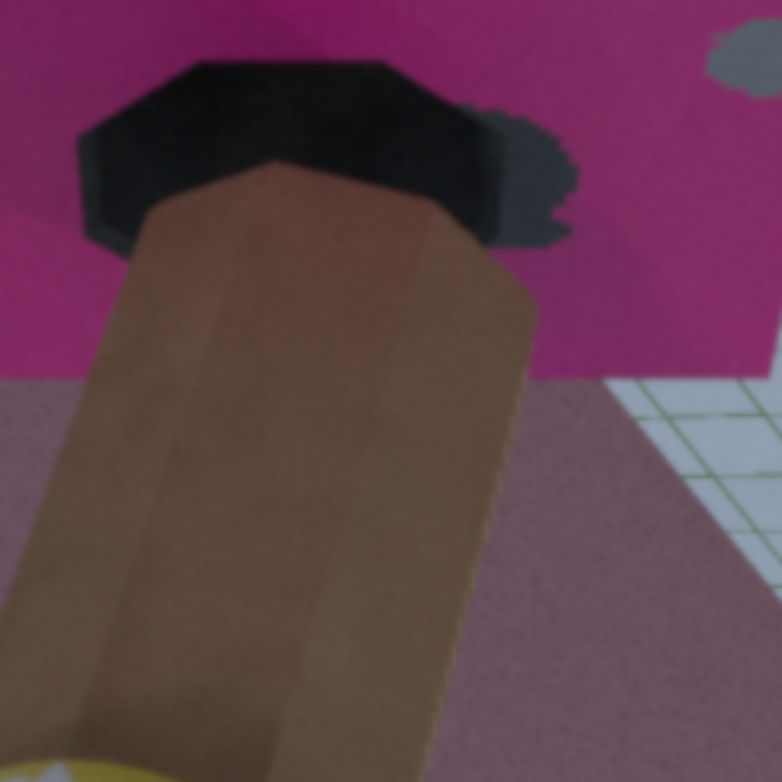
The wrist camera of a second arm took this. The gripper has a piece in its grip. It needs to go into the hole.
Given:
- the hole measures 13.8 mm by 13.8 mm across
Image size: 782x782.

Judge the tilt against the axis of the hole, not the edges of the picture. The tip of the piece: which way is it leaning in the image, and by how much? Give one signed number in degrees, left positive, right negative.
-15°
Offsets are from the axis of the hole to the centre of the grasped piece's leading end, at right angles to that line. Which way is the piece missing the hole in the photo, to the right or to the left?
It's missing it to the right.
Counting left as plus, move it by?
1.8 mm
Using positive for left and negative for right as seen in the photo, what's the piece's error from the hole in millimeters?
-1.8 mm
